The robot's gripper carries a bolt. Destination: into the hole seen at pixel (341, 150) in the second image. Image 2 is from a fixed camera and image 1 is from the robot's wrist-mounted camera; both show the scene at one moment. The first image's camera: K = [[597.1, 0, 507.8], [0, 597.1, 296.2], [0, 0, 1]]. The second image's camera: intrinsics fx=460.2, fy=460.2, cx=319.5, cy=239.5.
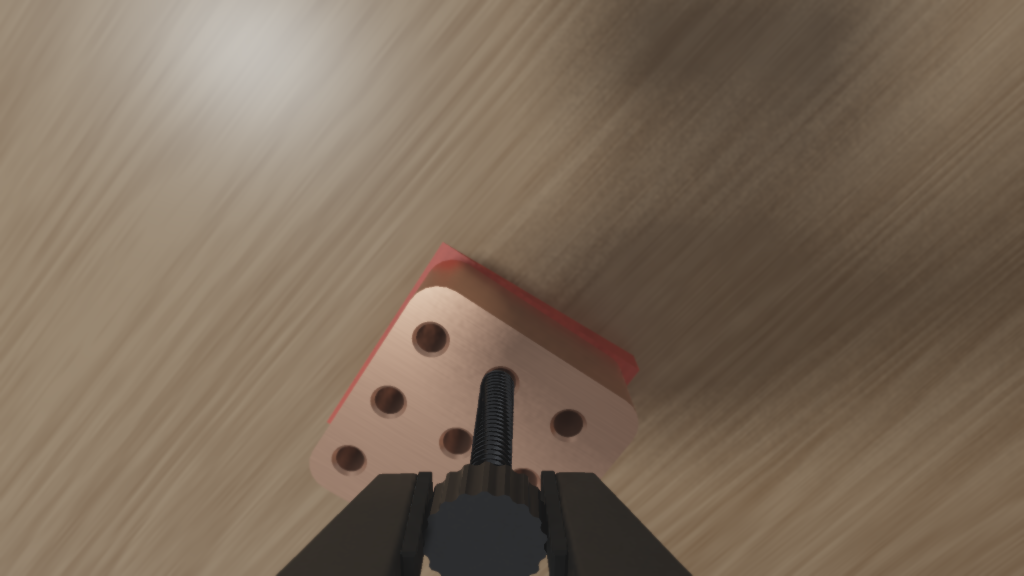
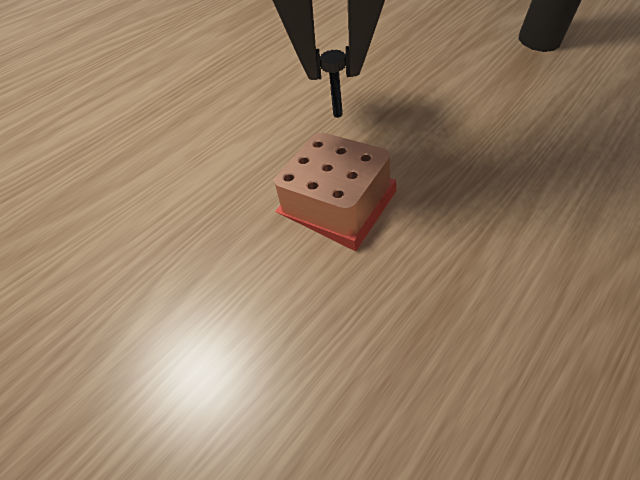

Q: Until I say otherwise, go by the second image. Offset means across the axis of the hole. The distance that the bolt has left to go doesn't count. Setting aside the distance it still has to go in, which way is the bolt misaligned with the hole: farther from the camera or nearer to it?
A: Farther
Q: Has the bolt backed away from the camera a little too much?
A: Yes
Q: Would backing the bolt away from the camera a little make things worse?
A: Yes
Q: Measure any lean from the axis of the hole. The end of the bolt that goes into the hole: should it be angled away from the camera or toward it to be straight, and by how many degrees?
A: Toward the camera, 3°
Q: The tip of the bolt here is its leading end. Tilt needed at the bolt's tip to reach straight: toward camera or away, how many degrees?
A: Toward, 3°
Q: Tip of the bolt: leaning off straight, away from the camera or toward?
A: Away
